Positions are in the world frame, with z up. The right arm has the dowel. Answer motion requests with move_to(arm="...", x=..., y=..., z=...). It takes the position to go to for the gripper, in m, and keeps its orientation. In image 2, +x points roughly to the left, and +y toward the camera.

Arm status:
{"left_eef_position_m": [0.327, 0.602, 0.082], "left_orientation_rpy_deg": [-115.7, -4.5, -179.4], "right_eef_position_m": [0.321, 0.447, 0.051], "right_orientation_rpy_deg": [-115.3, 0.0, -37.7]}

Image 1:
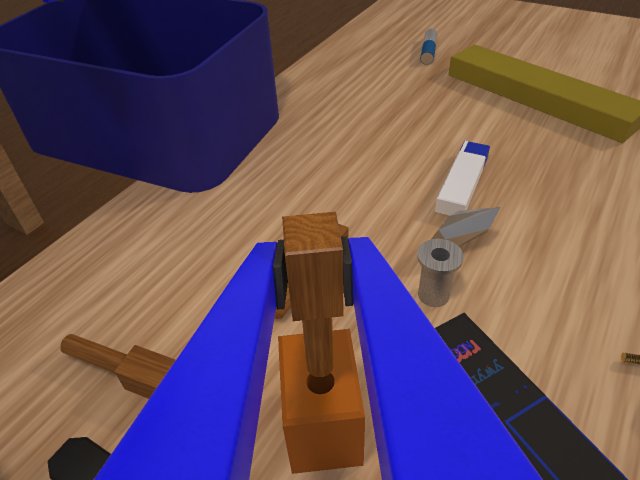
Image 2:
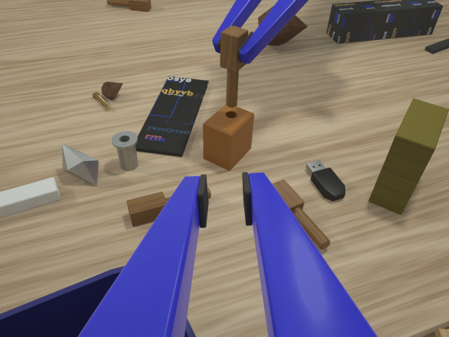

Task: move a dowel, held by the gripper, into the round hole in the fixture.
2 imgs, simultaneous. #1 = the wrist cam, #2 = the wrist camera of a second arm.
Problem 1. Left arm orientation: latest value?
[-115.7, -4.5, -179.4]
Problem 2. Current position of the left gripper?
[0.327, 0.602, 0.082]
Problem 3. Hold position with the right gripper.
move_to(arm="right", x=0.321, y=0.447, z=0.051)
